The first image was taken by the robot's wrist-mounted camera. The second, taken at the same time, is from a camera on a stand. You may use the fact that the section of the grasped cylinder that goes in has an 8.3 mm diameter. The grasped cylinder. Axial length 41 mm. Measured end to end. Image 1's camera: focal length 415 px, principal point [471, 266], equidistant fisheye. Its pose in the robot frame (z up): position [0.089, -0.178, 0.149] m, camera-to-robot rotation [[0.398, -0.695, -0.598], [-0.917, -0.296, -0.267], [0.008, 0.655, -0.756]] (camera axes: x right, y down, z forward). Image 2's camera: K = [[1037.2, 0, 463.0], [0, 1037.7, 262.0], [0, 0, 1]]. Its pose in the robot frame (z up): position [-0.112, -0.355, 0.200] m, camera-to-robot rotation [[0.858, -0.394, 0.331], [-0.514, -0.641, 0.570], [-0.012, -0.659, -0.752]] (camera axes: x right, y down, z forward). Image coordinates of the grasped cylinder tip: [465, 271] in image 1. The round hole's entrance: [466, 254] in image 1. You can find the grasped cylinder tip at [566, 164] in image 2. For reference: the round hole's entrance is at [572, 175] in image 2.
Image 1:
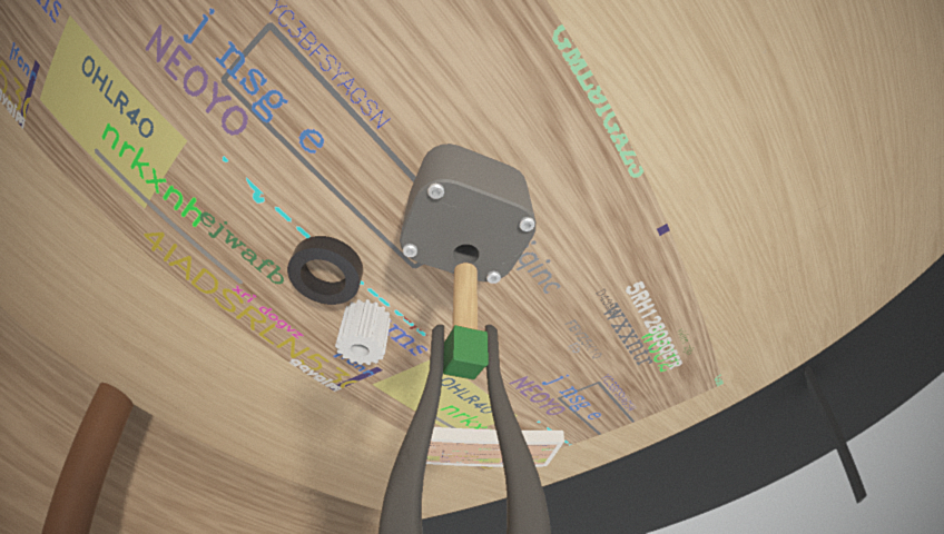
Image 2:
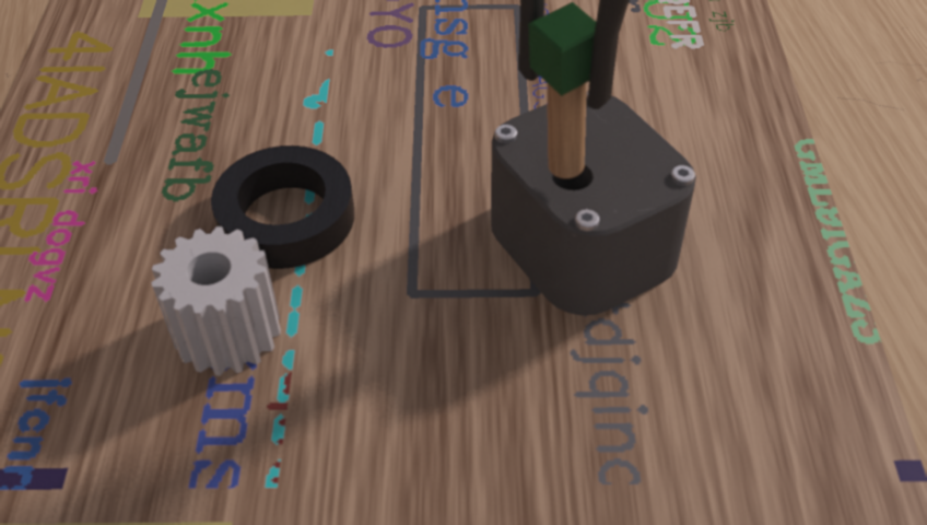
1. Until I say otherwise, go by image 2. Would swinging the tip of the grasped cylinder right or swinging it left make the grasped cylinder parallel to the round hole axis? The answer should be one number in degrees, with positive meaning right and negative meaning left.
-3.0
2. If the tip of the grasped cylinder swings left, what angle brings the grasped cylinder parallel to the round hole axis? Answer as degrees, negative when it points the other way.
3.0
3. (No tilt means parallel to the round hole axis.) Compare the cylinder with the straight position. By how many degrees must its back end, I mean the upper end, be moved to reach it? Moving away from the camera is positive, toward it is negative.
+4.9°
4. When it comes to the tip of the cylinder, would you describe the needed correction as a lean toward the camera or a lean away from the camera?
Toward
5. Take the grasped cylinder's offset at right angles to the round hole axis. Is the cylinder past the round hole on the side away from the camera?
No
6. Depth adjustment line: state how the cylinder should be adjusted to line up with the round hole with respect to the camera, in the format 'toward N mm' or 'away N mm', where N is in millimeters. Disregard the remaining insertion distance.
away 2.6 mm
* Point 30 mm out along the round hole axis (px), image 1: [466, 314]
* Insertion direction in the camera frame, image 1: [-0.01, -0.65, 0.76]
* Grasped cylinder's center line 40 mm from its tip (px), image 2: [567, 29]
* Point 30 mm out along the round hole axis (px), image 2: [581, 74]
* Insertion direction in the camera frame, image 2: [0.01, 0.66, 0.75]
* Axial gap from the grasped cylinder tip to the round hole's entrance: 5.8 mm
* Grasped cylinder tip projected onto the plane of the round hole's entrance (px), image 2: [564, 182]
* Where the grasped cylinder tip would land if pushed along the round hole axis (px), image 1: [465, 260]
